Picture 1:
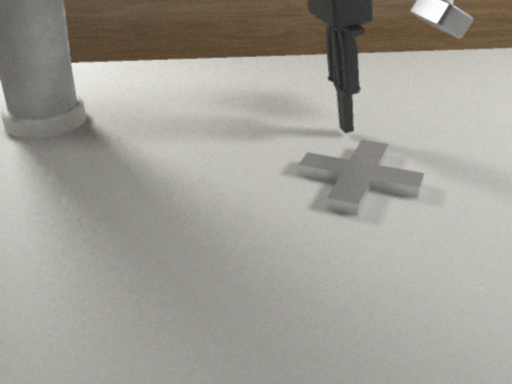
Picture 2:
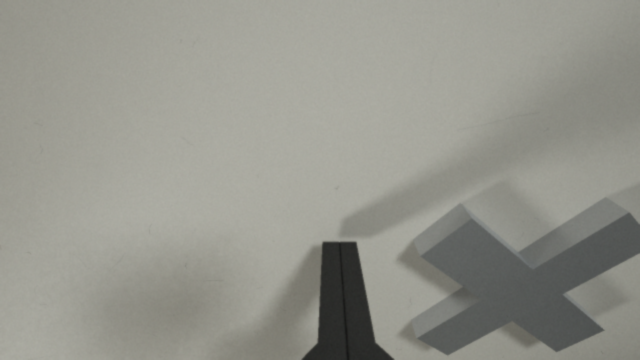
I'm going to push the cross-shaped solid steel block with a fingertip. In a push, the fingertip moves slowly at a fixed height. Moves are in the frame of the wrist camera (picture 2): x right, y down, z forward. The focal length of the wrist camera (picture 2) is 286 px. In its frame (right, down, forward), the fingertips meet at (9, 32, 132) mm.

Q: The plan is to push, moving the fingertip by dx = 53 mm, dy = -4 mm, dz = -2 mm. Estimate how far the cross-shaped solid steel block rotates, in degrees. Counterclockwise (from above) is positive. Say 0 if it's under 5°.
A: -12

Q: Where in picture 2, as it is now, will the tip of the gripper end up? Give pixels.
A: (456, 240)

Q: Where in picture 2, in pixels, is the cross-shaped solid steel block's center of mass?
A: (515, 287)
